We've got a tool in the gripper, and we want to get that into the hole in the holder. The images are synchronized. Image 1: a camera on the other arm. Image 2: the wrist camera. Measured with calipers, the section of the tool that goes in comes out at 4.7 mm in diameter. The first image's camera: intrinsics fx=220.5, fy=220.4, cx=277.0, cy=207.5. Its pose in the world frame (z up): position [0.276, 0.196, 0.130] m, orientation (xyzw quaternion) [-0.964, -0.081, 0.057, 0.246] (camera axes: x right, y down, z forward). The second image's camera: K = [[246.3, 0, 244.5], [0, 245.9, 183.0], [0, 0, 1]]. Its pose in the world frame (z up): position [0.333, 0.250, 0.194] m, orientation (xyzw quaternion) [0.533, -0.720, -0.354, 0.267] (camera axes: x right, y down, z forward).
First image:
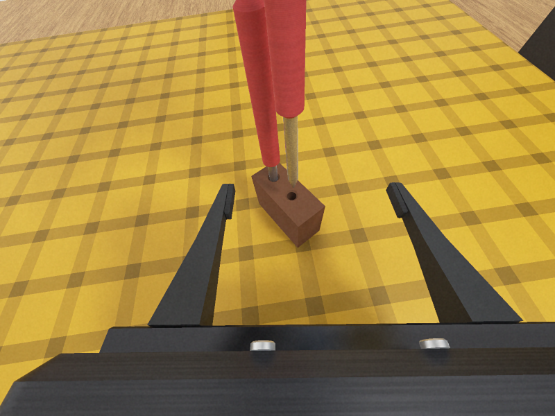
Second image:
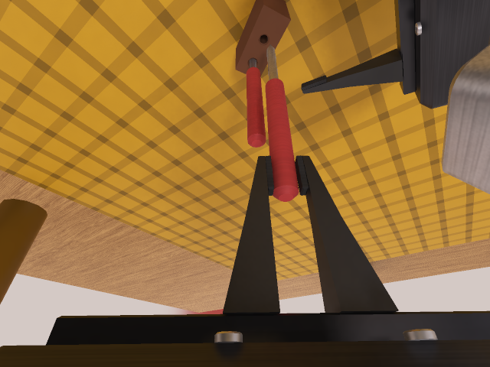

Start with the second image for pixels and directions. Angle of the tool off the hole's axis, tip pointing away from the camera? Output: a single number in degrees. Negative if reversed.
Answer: -1.4
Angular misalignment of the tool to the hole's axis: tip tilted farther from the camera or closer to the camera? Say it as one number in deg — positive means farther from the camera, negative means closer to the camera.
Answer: -1.4
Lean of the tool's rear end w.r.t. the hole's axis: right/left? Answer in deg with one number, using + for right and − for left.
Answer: -1.3
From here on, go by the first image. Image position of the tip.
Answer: (293, 187)
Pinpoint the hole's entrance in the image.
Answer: (291, 195)
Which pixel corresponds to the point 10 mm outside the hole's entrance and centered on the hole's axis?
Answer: (291, 184)
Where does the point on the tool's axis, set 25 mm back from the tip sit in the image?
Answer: (291, 148)
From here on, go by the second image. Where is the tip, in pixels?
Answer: (270, 44)
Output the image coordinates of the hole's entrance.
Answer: (263, 39)
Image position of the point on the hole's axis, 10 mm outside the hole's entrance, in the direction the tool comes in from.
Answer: (264, 47)
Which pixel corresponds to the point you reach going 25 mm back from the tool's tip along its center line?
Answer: (272, 68)
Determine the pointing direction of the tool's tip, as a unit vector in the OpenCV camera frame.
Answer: [0.01, -0.81, 0.58]
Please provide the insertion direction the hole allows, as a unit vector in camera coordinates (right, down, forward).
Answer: [-0.01, -0.79, 0.61]
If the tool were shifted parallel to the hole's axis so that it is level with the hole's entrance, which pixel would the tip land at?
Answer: (268, 35)
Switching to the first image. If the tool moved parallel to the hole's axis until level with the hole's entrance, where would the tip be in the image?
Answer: (293, 200)
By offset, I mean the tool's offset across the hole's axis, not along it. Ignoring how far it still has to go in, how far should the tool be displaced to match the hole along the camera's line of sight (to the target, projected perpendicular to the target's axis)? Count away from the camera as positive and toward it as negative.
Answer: +3.5 mm
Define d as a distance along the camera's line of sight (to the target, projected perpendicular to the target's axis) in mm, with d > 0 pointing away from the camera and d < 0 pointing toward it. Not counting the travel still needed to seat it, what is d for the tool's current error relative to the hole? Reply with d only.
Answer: -3.5
